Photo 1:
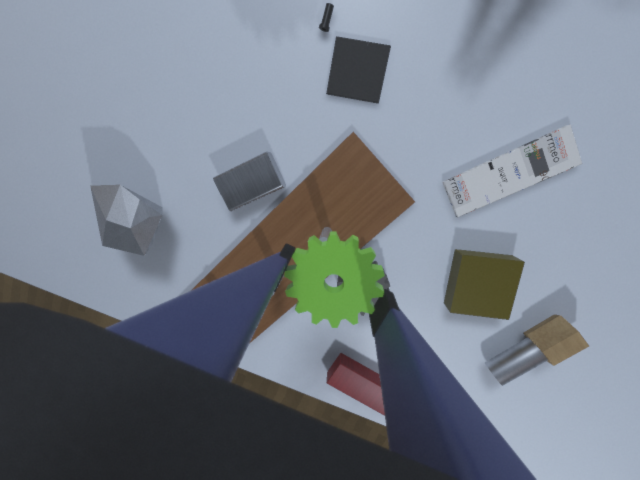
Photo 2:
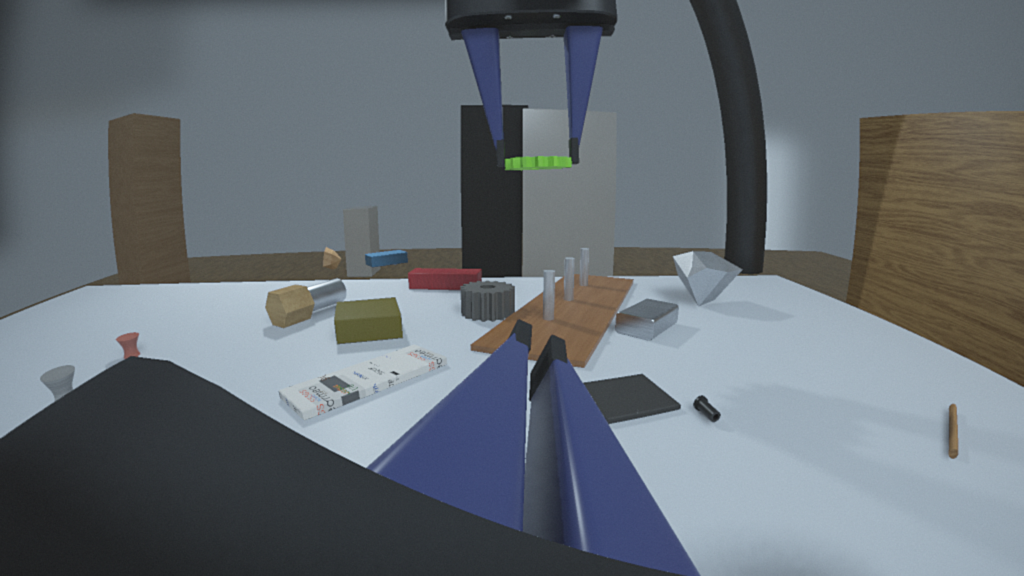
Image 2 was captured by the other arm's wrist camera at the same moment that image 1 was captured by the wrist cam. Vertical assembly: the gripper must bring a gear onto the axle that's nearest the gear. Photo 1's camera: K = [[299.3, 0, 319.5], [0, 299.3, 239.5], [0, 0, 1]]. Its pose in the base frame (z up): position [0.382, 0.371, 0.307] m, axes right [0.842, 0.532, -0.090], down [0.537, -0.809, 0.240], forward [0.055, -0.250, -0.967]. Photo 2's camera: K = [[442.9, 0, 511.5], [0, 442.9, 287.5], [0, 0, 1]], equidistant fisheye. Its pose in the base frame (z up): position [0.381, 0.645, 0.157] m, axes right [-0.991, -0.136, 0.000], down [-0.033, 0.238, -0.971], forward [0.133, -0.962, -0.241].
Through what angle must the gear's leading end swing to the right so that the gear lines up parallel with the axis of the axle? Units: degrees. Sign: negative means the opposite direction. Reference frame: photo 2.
-2
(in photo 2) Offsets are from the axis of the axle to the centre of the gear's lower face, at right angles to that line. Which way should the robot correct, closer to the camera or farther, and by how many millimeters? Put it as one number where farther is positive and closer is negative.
+7 mm
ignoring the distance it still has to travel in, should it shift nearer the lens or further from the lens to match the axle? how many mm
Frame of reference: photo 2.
further from the lens, 7 mm
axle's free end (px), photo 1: [323, 242]
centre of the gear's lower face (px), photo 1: [334, 278]
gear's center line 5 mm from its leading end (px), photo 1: [334, 282]
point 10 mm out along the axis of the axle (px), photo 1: [322, 246]
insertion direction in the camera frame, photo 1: [0.09, -0.24, 0.97]
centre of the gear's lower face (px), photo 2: [538, 168]
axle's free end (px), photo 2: [549, 271]
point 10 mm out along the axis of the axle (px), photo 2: [549, 258]
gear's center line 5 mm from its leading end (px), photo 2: [537, 161]
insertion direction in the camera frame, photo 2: [0.00, 0.97, 0.24]
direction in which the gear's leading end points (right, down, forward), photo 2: [0.04, 0.98, 0.21]
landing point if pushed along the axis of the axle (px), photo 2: [537, 272]
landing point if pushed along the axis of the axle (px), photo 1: [338, 240]
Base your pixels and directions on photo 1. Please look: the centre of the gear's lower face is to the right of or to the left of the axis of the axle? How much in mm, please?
right, 11 mm
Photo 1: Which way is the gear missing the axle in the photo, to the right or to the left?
It's missing it to the right.
